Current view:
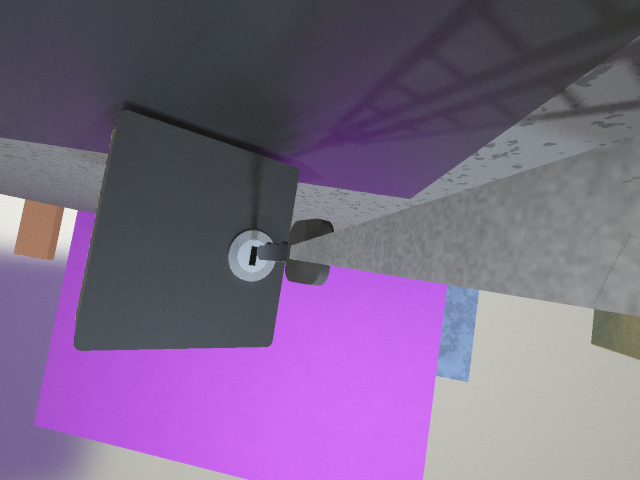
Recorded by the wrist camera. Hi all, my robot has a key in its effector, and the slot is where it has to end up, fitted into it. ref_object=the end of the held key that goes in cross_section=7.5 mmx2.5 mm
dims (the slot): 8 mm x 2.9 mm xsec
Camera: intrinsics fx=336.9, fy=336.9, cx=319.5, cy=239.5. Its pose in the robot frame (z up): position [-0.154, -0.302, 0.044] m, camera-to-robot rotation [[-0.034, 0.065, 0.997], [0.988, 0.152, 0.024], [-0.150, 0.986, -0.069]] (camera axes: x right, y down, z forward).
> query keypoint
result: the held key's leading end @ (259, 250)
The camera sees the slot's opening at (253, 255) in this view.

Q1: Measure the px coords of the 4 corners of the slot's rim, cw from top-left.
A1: (251, 245), (258, 246), (255, 265), (248, 265)
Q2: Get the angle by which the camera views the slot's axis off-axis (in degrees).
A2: 24°
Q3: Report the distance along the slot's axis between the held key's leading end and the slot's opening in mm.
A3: 5.5 mm
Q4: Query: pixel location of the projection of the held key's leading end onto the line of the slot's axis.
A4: (259, 256)
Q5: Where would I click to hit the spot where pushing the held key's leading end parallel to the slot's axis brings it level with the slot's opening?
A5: (254, 249)
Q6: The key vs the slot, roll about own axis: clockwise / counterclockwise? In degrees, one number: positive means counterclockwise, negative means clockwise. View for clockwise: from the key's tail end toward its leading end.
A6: 0
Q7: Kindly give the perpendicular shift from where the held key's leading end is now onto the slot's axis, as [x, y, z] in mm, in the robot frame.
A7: [0.1, 0.1, 2.6]
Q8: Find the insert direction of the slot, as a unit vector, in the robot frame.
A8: [0.83, -0.55, 0.00]
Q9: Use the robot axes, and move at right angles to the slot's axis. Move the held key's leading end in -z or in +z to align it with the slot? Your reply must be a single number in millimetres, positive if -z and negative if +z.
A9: -2.6
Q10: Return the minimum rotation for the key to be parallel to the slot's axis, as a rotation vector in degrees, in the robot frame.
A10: [1, 2, 0]
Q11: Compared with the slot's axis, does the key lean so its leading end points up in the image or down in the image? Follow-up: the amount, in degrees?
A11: down, 2°
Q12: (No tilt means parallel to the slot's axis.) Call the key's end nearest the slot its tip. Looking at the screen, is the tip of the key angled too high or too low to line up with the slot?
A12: Too low
